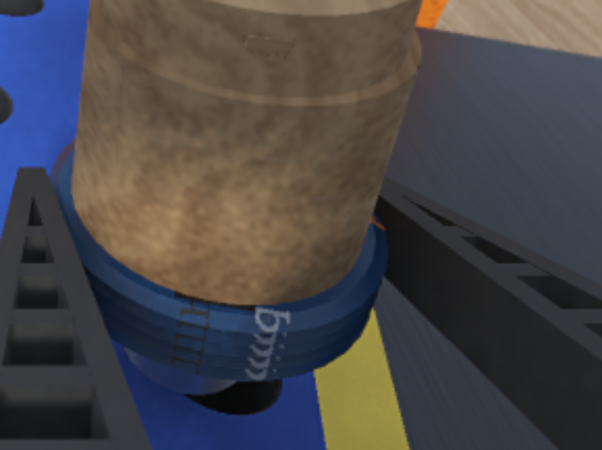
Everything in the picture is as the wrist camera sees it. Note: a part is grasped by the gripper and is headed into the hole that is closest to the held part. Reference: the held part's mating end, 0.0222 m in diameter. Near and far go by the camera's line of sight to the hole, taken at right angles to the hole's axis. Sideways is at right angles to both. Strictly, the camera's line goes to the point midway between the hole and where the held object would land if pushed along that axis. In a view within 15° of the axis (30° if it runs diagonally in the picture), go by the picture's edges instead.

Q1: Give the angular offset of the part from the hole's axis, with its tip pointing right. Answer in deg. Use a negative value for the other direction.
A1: 8

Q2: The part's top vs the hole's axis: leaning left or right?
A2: left

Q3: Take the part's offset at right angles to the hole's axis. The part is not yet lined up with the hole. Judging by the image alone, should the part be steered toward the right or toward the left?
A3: Toward the right
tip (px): [182, 344]
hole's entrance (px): [214, 357]
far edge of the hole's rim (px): [230, 318]
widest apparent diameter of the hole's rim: 139 px
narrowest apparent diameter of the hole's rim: 88 px
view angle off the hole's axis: 47 degrees
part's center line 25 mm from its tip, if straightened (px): [225, 242]
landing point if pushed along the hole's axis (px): [179, 351]
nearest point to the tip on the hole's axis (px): [217, 350]
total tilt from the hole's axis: 9 degrees
